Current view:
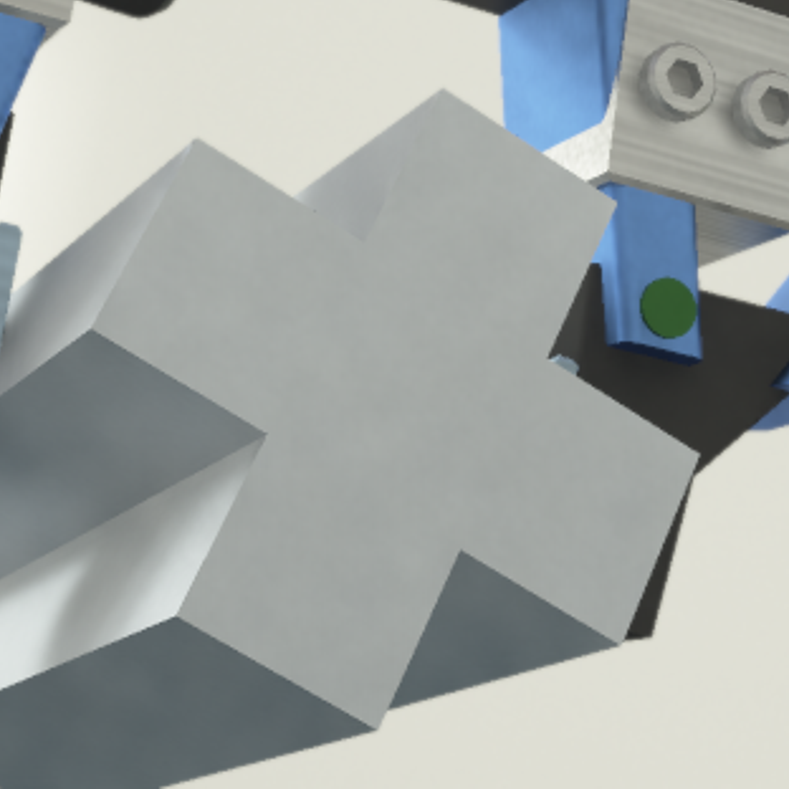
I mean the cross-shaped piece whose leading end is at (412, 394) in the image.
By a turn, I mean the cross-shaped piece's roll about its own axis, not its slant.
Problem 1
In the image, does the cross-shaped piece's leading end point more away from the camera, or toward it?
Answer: toward
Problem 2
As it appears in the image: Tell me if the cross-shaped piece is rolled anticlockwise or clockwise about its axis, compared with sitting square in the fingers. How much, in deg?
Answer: 19 degrees clockwise
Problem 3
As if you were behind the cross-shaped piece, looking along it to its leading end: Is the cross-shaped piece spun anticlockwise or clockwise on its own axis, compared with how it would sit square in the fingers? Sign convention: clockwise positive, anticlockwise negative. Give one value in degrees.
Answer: -19
